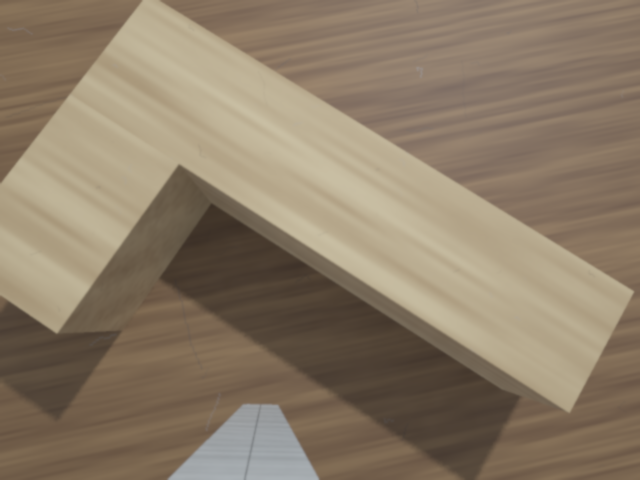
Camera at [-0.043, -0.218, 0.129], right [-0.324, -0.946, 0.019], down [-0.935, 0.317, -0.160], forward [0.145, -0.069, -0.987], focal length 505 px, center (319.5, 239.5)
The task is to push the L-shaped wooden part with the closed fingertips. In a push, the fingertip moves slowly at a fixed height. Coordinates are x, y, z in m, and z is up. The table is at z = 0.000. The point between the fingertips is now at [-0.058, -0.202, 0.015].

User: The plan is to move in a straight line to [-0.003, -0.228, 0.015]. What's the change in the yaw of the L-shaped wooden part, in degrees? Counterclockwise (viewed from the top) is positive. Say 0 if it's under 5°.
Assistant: 19

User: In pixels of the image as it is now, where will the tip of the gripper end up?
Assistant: [294, 146]
